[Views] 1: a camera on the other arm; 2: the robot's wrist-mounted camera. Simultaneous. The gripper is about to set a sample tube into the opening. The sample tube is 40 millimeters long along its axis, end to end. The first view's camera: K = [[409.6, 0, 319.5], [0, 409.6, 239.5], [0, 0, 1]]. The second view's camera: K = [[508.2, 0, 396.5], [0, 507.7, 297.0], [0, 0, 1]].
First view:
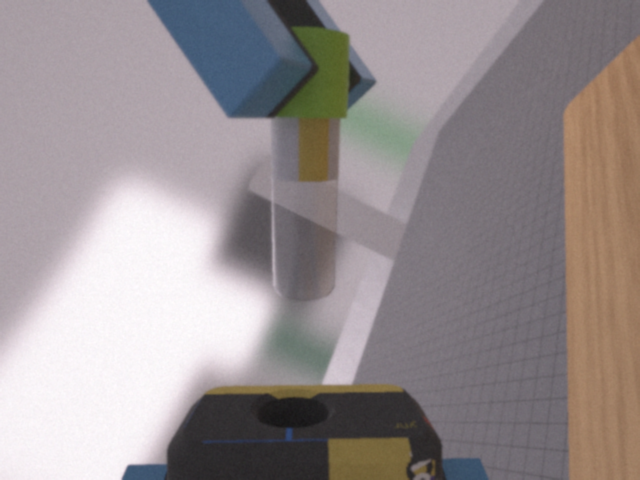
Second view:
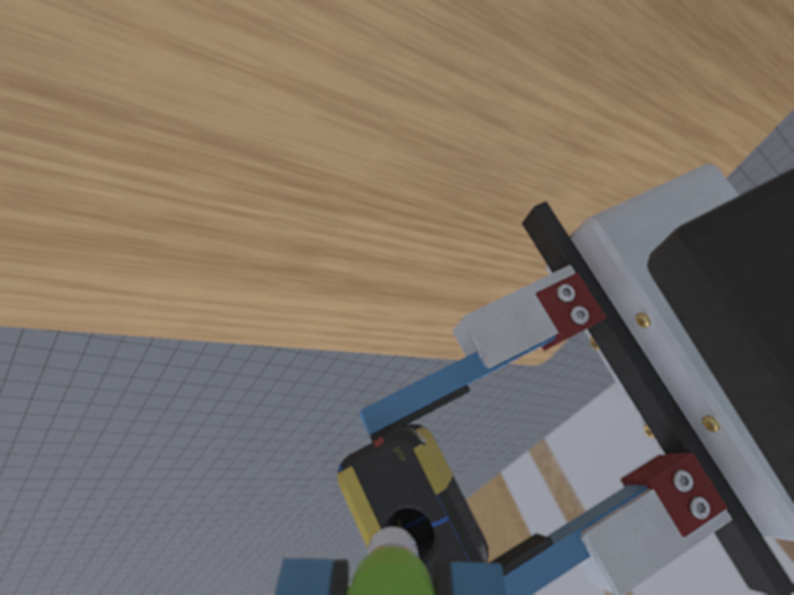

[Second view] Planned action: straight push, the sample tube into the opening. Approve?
No. Tilt the sample tube's back end 12° left and 7° down in the image, pivoting on its tip. Move the sample tube 0.0026 m down in the image. Then slide it straight in.
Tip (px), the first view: (304, 289)
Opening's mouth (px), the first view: (293, 406)
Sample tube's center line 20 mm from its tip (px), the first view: (305, 173)
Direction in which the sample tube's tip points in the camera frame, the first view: [-0.02, 0.96, 0.29]
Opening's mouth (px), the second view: (408, 536)
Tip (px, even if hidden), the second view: (392, 553)
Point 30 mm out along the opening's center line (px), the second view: (380, 581)
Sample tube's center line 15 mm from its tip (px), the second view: (391, 570)
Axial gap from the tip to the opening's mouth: 0.0217 m
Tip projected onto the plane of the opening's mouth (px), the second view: (410, 525)
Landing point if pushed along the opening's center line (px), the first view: (304, 410)
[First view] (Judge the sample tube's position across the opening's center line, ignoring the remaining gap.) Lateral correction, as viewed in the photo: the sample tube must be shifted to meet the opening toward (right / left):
Left
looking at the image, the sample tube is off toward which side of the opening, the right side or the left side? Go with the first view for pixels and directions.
the right side
